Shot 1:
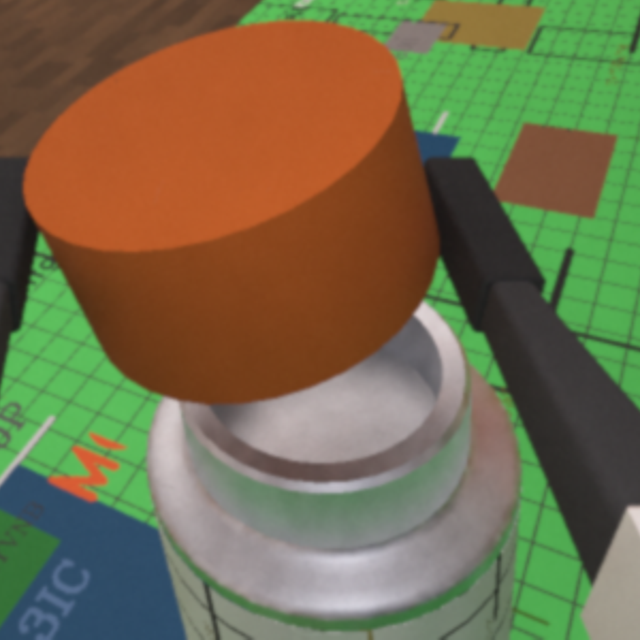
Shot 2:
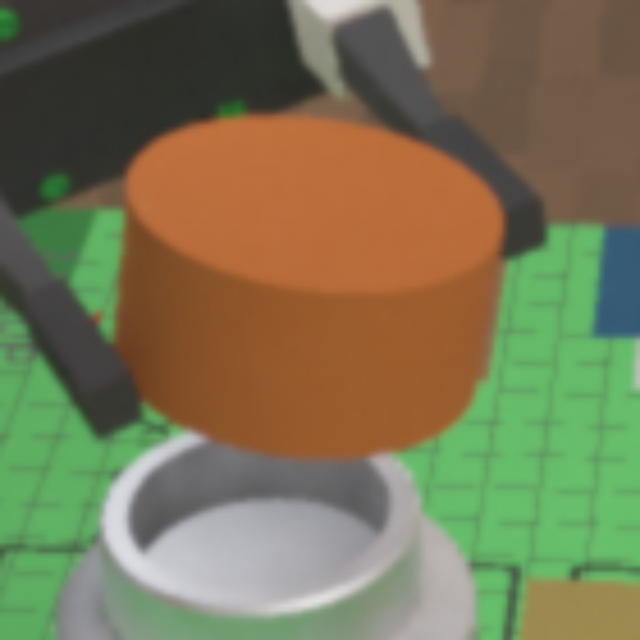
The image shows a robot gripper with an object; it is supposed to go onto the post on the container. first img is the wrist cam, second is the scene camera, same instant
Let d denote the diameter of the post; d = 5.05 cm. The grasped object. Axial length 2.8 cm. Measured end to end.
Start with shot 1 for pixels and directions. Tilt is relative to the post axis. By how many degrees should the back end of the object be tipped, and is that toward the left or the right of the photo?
10.1°, toward the right.
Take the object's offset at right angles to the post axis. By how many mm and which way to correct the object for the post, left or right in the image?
8.0 mm right
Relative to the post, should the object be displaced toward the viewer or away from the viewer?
Away from the viewer
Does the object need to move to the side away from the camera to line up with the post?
Yes
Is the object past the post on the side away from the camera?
No
